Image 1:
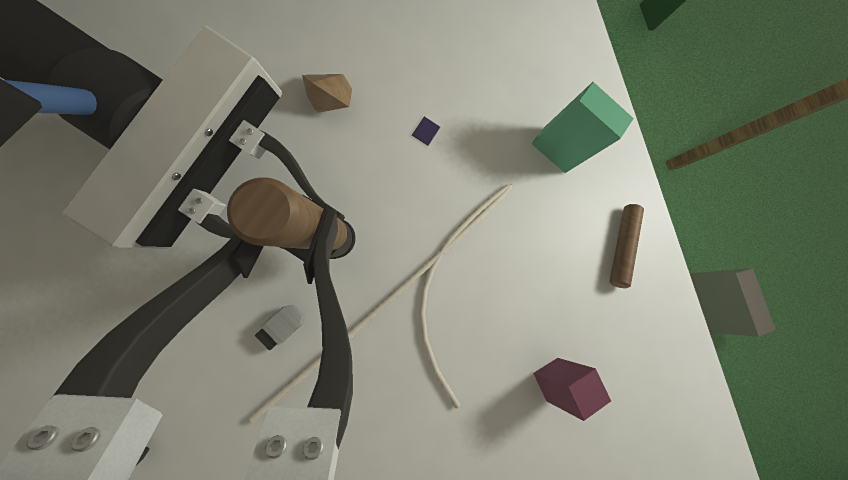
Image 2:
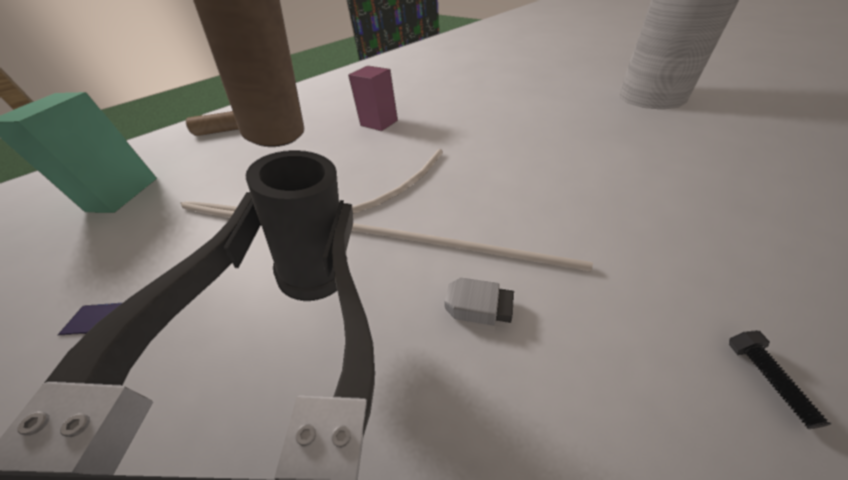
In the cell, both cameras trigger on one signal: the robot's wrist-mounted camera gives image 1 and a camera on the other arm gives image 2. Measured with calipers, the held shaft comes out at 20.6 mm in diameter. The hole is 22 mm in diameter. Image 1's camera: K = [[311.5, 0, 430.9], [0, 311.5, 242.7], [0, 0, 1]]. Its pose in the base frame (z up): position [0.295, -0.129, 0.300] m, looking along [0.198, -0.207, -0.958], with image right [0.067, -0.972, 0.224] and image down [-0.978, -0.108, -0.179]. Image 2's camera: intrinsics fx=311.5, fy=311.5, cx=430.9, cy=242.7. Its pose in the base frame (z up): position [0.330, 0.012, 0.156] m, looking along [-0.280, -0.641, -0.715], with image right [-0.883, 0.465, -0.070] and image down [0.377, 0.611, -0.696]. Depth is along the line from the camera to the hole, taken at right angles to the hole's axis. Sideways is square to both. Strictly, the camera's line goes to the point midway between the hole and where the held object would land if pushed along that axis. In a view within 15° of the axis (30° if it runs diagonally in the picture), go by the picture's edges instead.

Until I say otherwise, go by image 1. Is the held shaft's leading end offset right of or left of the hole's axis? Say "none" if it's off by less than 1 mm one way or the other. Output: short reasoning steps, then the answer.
Leading end at x=330, y=233, hole at x=316, y=236
Gap along the axis ≈ 9.2 mm
Pushed straight in, it lands at x=333, y=234
Its miss has a component of 17.2 px right
Scale that way ≈ 1.63 px/mm
Offset = 17.2 / 1.63 = 10.6 mm
Answer: right
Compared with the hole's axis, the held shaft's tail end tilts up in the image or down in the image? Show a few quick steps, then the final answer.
Leading end at x=330, y=233
50 mm back along its center line: x=306, y=225
If it were straight, that would be at x=306, y=229
The difference has a component of 3.9 px up in the image
At about 2.25 px/mm, that's 3.9 / 2.25 = 1.7 mm
Its tail end leans asin(1.7 / 50) = 2° that way, so its leading end points down in the image
Answer: up
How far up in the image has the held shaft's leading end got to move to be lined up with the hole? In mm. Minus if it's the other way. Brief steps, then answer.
Leading end at x=330, y=233, hole at x=316, y=236
Gap along the axis ≈ 9.2 mm
Pushed straight in, it lands at x=333, y=234
Its miss has a component of 2.3 px up in the image
Scale that way ≈ 1.58 px/mm
Offset = 2.3 / 1.58 = 1.5 mm
Answer: -1.5
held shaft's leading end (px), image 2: x=274, y=135
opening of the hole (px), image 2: x=292, y=172
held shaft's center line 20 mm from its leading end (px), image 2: x=258, y=74
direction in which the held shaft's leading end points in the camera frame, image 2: [-0.11, 0.68, 0.72]
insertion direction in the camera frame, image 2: [-0.14, 0.69, 0.71]
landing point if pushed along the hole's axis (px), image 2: x=280, y=157
